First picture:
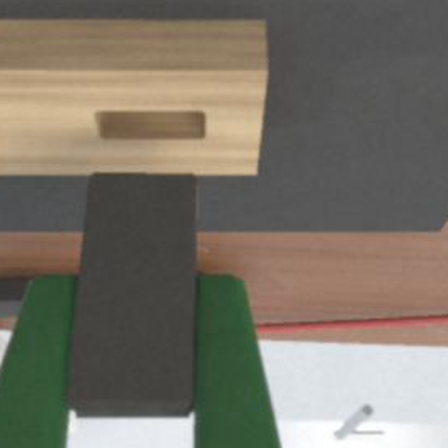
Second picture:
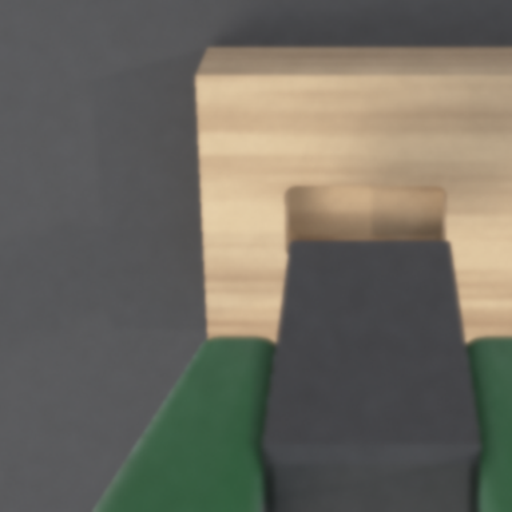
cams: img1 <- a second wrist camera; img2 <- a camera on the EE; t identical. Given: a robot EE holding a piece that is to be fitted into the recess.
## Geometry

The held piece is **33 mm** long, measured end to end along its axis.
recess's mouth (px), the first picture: x=151, y=125
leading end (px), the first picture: x=145, y=181
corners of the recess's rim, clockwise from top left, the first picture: x=92, y=110, x=205, y=110, x=206, y=139, x=99, y=139
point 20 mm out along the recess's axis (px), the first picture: x=144, y=243
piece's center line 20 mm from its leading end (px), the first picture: x=137, y=310
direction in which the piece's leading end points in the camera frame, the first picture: [0.00, -0.85, 0.53]
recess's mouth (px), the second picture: x=365, y=223
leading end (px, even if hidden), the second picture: x=370, y=268
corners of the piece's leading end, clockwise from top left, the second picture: x=295, y=241, x=445, y=240, x=443, y=295, x=296, y=296
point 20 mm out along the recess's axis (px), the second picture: x=364, y=321
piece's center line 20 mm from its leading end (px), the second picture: x=371, y=386
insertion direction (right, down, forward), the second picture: [0.00, -0.29, 0.96]
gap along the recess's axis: 9.9 mm
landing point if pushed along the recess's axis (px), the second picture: x=370, y=223
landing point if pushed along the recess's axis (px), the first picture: x=148, y=125
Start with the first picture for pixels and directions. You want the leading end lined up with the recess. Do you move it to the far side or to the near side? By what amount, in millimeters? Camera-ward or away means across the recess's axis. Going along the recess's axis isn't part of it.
0.0 mm
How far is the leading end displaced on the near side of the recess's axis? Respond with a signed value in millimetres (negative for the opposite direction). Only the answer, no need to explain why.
0.0
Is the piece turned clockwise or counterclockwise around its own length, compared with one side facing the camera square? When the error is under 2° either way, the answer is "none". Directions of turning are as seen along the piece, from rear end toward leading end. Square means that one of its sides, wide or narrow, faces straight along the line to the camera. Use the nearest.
counterclockwise
